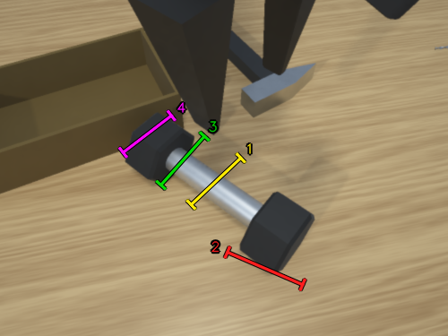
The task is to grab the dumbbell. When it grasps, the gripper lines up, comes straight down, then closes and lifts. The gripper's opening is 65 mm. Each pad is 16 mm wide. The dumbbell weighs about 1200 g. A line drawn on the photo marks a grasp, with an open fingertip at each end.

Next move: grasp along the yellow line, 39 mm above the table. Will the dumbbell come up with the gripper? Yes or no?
No
